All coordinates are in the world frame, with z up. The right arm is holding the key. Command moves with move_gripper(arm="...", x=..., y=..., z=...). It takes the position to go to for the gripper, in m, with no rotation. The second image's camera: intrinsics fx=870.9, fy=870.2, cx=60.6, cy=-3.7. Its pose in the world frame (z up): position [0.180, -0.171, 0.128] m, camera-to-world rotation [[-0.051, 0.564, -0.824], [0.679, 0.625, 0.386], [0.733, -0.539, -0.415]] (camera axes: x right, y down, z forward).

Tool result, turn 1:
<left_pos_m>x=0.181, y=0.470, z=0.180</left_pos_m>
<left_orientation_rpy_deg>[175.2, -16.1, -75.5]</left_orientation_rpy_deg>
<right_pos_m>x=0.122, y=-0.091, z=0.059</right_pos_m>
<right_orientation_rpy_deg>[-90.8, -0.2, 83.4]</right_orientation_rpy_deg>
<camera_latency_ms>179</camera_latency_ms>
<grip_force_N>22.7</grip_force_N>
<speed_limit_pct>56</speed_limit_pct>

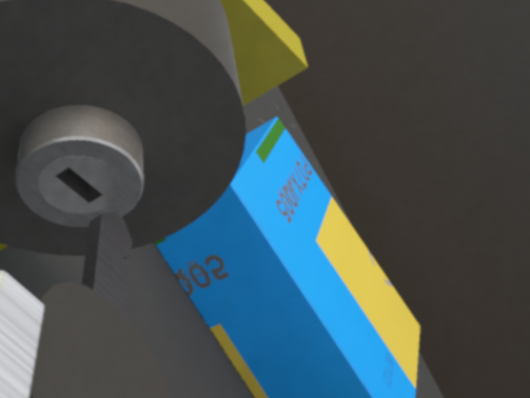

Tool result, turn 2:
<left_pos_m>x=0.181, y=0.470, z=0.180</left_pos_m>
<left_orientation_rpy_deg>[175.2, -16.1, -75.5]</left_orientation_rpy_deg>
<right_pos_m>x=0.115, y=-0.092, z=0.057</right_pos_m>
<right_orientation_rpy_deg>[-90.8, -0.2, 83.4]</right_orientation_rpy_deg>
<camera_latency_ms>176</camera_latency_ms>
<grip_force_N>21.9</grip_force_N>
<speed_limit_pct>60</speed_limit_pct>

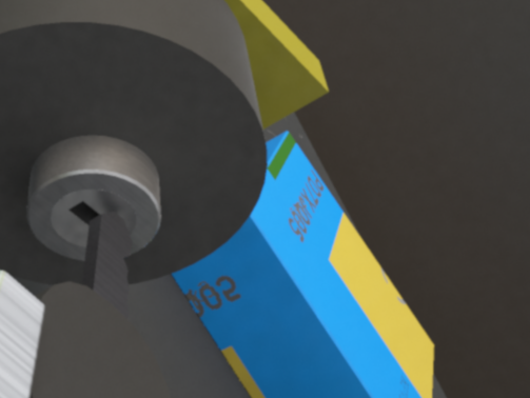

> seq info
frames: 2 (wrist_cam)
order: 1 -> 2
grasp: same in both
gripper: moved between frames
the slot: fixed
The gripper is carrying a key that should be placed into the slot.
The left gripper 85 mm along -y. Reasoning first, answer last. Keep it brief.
Now at x=0.181, y=0.470, z=0.180
Move by x=0.000, y=-0.085, z=0.000
x: 0.181 + 0.000 = 0.181
y: 0.470 - 0.085 = 0.385
z: 0.180 + 0.000 = 0.180
So: move_gripper(arm="left", x=0.181, y=0.385, z=0.180)
